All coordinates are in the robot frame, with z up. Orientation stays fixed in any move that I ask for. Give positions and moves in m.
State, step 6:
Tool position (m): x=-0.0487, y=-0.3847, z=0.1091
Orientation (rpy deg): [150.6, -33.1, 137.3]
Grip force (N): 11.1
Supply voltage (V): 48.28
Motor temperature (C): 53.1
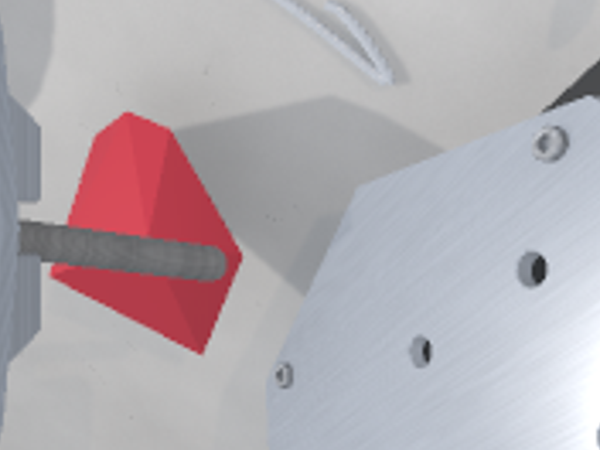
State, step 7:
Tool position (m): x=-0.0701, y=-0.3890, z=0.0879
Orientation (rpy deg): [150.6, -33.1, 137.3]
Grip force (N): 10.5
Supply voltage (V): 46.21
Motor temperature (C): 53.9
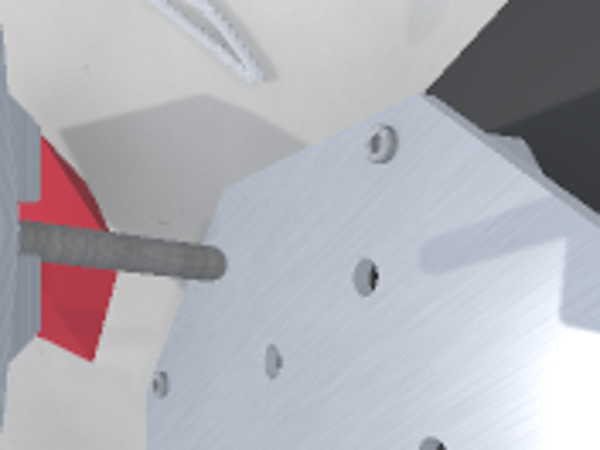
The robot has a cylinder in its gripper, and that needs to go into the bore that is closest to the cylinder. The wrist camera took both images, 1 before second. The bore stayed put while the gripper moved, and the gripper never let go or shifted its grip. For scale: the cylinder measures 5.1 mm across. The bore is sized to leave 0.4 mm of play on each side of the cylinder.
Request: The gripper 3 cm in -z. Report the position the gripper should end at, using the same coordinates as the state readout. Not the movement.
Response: x=-0.0701, y=-0.3890, z=0.0579
